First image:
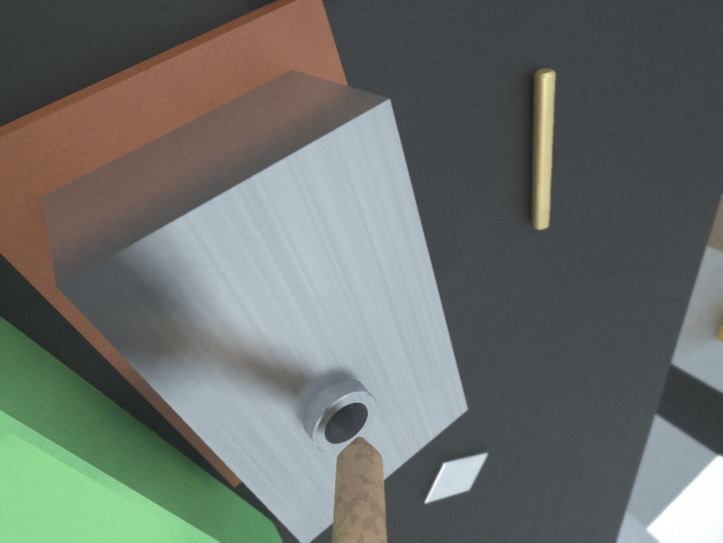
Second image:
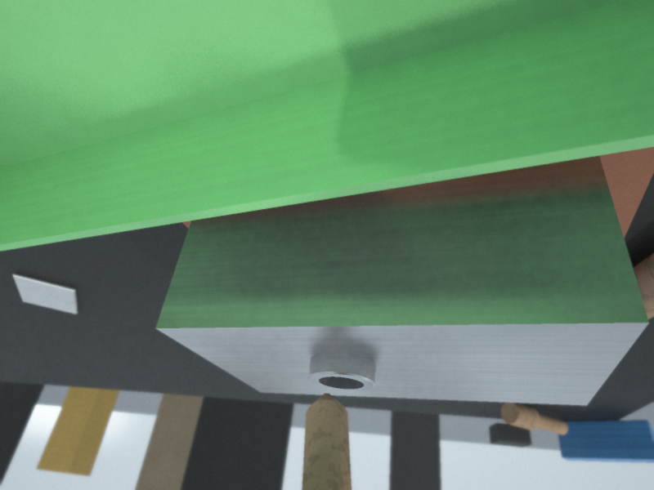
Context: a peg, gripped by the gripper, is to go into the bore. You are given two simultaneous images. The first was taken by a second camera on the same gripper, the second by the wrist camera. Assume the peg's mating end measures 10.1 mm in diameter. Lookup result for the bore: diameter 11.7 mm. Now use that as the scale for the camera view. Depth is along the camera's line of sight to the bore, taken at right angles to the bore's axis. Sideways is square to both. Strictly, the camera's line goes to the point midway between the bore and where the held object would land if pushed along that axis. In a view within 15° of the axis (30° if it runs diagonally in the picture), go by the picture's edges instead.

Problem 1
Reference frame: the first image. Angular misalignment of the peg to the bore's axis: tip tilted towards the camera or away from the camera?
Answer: Away
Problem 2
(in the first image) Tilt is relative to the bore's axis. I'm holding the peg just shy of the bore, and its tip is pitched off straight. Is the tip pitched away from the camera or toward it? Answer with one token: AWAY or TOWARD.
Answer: AWAY
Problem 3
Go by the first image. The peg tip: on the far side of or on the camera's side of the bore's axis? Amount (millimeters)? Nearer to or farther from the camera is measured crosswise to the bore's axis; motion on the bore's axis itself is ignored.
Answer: Far side, 4 mm
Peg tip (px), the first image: [359, 440]
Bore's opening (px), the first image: [346, 423]
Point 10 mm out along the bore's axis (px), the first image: [370, 454]
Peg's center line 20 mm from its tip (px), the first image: [359, 519]
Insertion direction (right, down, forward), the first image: [-0.54, -0.43, 0.73]
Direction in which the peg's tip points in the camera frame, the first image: [0.00, -0.44, 0.90]
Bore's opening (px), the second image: [341, 383]
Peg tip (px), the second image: [326, 396]
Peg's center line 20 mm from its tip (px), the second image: [326, 467]
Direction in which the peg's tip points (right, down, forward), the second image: [0.00, -0.44, 0.90]
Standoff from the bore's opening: 3 mm
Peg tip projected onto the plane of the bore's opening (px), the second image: [328, 383]
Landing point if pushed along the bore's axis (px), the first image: [352, 430]
